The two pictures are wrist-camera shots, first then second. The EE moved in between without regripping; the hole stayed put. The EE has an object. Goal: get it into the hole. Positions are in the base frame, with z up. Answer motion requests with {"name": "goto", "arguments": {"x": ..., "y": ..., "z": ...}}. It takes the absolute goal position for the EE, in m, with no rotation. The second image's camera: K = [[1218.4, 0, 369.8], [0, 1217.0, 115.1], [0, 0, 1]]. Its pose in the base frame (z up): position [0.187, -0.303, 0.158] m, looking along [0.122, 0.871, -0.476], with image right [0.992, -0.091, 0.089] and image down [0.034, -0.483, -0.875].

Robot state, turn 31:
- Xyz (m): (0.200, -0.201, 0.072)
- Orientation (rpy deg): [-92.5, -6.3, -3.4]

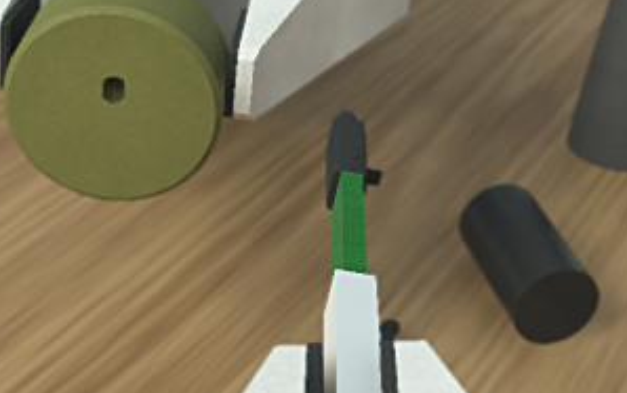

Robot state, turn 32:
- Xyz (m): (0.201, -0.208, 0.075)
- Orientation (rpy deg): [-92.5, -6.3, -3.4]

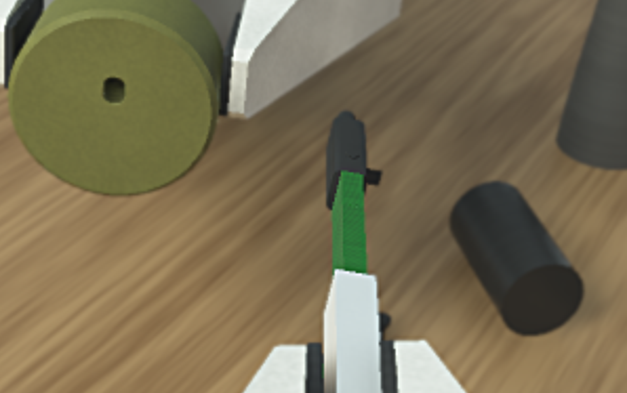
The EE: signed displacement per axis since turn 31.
(0.001, -0.007, 0.003)
